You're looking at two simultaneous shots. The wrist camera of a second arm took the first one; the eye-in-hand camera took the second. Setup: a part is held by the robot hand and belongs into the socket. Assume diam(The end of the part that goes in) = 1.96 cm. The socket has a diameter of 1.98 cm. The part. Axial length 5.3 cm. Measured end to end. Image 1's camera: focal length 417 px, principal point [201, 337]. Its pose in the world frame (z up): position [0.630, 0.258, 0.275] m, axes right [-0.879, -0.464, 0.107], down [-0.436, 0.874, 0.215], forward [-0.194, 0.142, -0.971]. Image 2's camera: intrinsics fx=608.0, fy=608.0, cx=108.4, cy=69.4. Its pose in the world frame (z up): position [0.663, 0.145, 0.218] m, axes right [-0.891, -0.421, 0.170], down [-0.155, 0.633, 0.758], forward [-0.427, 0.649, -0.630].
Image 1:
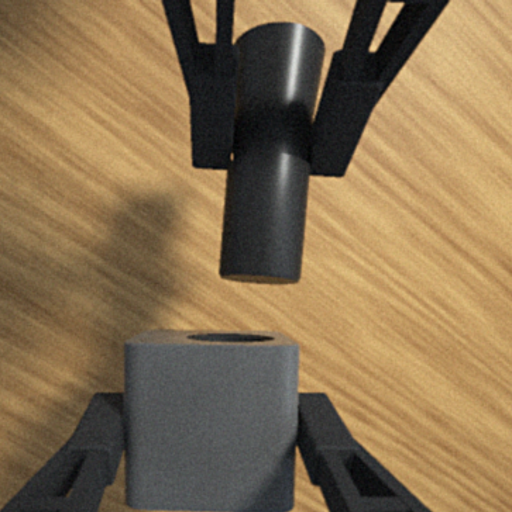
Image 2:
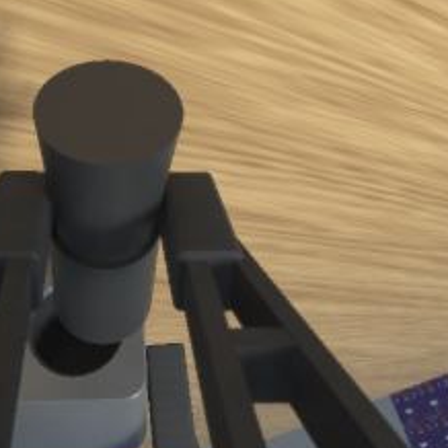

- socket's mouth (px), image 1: [230, 337]
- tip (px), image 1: [258, 280]
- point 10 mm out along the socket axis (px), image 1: [230, 296]
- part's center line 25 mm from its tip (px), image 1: [267, 175]
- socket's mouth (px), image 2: [75, 324]
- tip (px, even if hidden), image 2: [102, 298]
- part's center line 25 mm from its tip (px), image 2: [104, 223]
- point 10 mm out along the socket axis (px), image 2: [71, 303]
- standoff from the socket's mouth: 14.1 mm
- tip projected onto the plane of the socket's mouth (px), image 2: [105, 327]
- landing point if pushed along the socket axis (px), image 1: [257, 338]
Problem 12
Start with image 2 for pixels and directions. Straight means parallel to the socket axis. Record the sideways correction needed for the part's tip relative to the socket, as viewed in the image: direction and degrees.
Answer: Right, 4°
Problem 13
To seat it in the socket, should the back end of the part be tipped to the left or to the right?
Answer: left
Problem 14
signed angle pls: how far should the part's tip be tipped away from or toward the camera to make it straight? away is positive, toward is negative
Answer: +3°
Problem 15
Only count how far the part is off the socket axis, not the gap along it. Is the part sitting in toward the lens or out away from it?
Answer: in
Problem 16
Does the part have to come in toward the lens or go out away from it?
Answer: out
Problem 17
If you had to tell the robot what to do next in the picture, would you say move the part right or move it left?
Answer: I'd say move it left.
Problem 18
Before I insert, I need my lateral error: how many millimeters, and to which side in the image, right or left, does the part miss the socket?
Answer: 6.4 mm, right
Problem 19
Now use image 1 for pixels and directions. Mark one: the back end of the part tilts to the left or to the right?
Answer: right
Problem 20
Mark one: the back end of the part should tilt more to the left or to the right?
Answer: left
